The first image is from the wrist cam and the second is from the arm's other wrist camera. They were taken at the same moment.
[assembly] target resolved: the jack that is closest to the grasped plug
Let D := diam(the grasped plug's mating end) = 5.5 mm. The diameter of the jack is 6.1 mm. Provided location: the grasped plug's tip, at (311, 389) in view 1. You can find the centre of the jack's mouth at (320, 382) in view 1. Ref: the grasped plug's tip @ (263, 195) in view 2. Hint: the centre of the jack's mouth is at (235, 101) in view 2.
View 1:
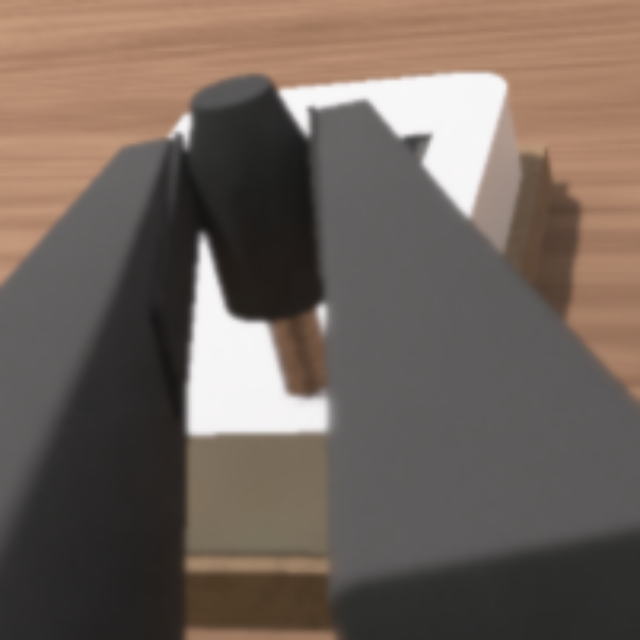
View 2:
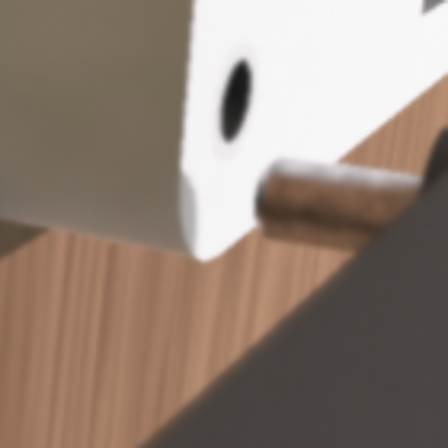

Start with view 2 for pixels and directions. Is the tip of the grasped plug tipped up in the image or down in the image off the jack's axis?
down
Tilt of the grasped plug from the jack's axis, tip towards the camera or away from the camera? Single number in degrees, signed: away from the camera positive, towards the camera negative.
0
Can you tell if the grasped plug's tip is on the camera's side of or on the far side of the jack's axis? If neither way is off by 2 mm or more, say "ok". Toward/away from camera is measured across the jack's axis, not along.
camera's side
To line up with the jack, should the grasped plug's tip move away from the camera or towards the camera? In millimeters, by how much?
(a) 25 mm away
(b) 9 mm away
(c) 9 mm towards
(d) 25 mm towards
b
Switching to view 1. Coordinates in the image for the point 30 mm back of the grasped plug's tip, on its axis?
(236, 111)
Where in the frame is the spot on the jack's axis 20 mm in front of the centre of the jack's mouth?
(283, 214)
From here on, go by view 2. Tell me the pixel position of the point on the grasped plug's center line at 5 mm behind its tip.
(340, 207)
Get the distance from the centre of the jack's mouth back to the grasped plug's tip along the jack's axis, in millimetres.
6 mm
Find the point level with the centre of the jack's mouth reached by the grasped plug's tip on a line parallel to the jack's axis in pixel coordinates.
(170, 176)
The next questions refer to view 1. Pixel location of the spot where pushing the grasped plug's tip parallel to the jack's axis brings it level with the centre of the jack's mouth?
(322, 441)
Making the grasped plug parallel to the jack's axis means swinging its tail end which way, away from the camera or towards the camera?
towards
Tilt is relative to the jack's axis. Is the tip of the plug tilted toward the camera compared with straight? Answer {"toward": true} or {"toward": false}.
{"toward": true}
